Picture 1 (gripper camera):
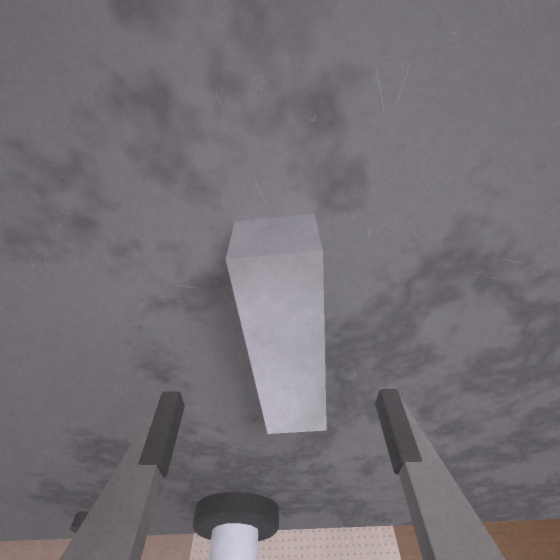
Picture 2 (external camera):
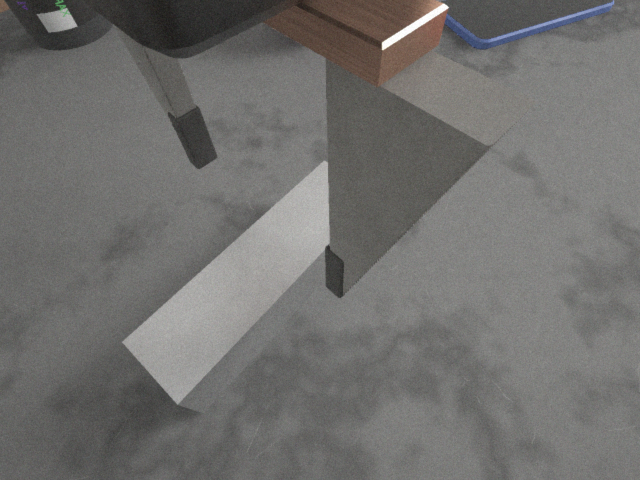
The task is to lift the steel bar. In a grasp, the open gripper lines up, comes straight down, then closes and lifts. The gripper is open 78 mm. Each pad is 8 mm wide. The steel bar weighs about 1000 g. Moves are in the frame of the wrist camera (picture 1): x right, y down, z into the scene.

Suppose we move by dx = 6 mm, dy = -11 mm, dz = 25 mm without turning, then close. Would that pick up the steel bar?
Yes.
